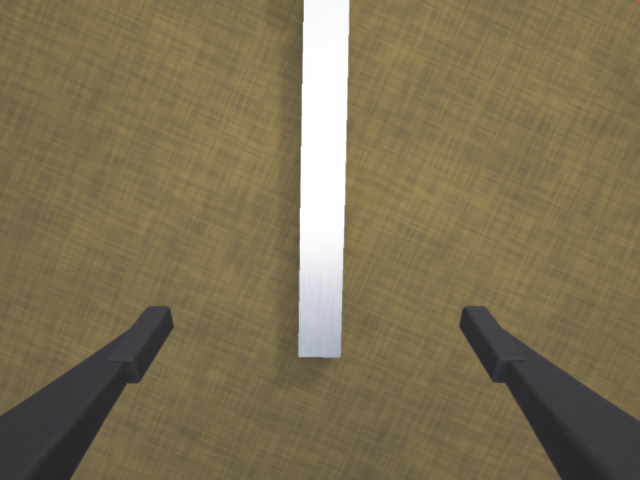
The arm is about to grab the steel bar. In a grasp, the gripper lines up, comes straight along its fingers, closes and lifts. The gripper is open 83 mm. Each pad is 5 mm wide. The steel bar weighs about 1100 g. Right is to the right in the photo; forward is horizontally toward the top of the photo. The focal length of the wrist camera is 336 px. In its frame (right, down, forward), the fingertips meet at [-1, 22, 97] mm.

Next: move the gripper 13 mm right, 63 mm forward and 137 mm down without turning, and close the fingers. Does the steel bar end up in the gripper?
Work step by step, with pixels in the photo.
Open fingertips: [275, 169] and [396, 169]
Their height above the table: 11 mm
Way in: clear.
The fingers overlap it by 12 mm from their tips.
Width at the pads: 28 mm
Once gripped, the pads press on it head-on.
Weight: about 1100 g
Center of mass: [322, 181]
The pads can hold that.
Answer: Yes.

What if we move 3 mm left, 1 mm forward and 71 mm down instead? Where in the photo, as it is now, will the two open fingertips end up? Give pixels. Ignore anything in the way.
[228, 273] and [394, 273]

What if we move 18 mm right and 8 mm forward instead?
[234, 287] and [521, 287]

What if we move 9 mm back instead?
[173, 347] and [459, 347]
